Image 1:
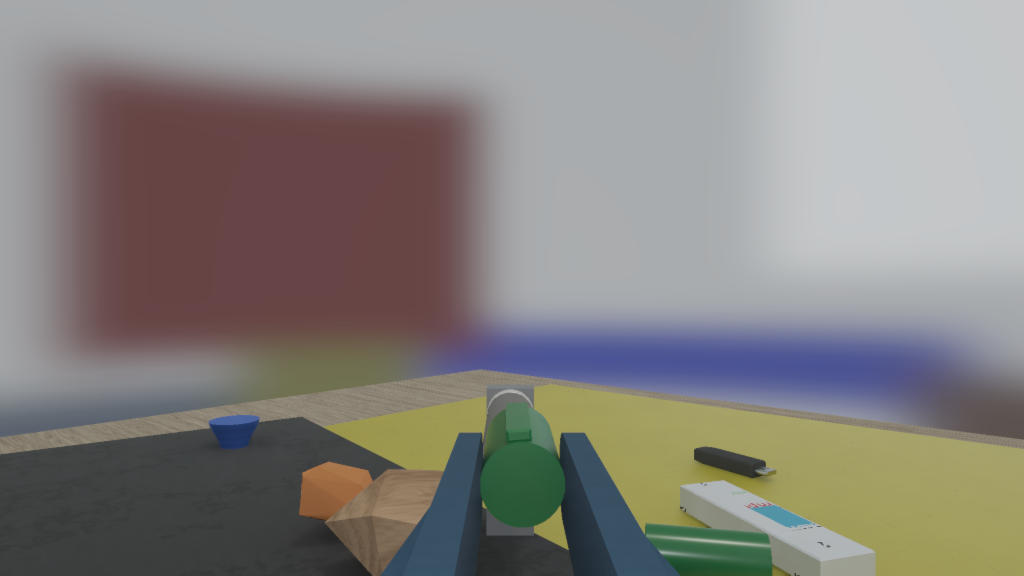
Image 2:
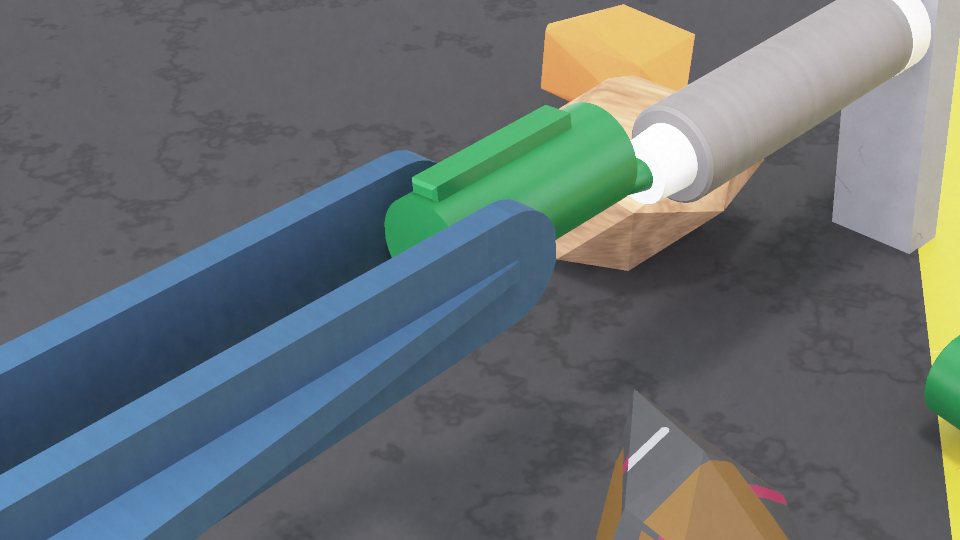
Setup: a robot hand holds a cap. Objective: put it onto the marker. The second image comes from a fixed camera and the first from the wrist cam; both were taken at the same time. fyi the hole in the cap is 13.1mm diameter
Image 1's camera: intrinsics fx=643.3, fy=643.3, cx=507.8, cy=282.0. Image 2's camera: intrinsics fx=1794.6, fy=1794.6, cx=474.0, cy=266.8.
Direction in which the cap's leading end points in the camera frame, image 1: [0.00, 0.00, 1.00]
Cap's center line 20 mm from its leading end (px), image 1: (520, 460)
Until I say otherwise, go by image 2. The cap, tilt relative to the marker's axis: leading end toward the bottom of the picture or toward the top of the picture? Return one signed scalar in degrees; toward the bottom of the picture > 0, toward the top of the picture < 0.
0
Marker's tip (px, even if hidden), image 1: (511, 471)
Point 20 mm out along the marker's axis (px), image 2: (533, 237)
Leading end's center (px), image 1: (519, 438)
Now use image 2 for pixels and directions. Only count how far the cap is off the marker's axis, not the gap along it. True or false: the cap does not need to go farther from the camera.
False
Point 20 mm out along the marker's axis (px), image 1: (511, 496)
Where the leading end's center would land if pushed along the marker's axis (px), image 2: (628, 133)
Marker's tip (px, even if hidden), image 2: (618, 186)
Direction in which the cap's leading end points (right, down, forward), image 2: [0.70, -0.42, 0.58]
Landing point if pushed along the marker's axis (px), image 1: (518, 431)
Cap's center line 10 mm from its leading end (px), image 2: (553, 176)
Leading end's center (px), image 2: (597, 151)
